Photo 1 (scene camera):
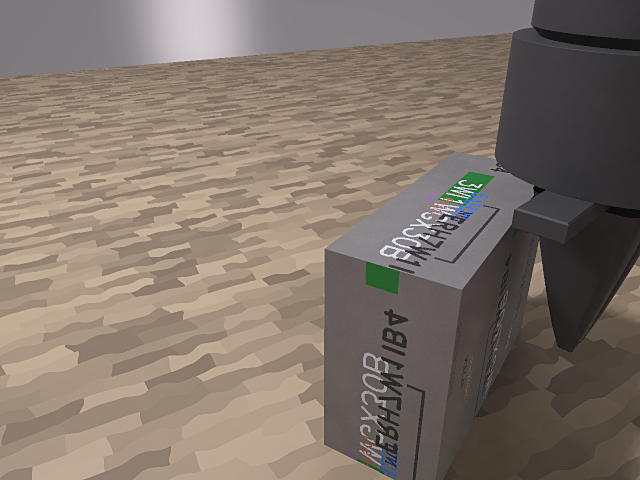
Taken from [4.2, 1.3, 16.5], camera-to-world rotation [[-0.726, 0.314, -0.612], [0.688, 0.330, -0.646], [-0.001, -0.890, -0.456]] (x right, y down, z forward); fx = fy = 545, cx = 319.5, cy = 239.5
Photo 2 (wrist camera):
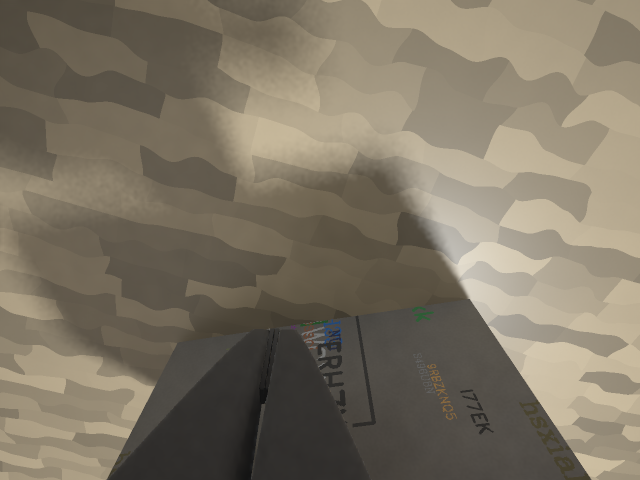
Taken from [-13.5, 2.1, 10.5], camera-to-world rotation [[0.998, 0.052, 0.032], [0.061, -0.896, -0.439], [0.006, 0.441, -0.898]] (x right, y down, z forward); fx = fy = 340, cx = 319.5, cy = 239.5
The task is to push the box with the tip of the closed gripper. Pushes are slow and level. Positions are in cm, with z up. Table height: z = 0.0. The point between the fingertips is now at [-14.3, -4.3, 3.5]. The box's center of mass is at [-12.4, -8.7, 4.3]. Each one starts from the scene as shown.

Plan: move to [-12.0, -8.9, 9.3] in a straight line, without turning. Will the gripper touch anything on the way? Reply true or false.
true

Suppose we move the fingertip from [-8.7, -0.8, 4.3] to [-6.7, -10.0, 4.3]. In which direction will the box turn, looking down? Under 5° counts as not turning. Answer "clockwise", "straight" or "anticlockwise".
clockwise

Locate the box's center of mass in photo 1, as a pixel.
[445, 298]
